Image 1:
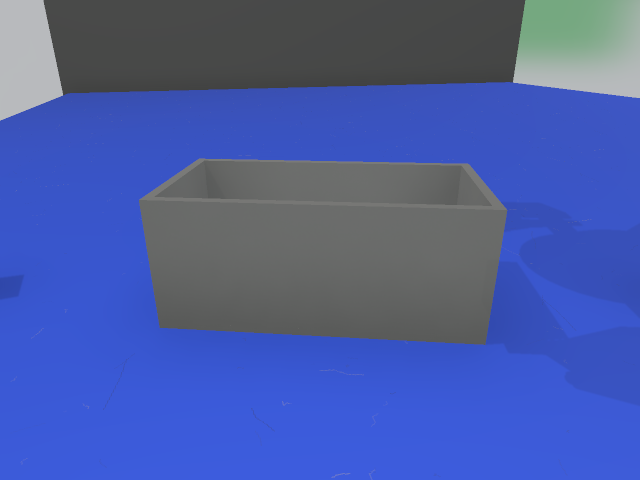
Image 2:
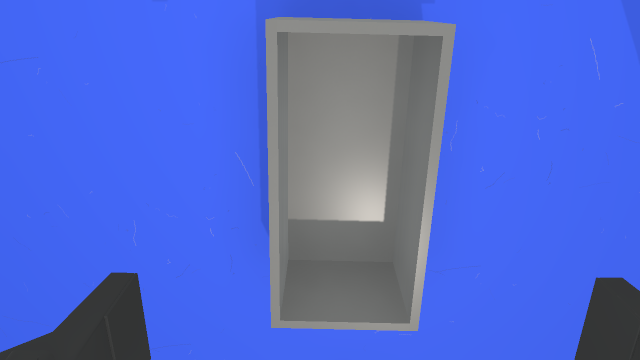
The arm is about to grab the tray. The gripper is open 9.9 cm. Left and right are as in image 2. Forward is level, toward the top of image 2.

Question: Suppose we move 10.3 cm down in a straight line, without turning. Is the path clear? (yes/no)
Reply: yes
